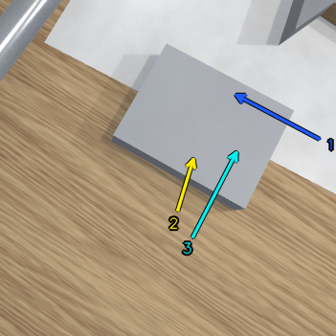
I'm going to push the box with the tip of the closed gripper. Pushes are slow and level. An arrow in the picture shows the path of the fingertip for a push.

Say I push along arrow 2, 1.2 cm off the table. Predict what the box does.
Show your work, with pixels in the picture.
The push goes from (177, 210) to (193, 159).
In the picture, it goes mostly up.
The center of mass is at (200, 126).
The push's line passes through the center of mass.
Pushing up, through the center of mass, slides it with almost no turn.
Answer: It slides along with almost no turn.
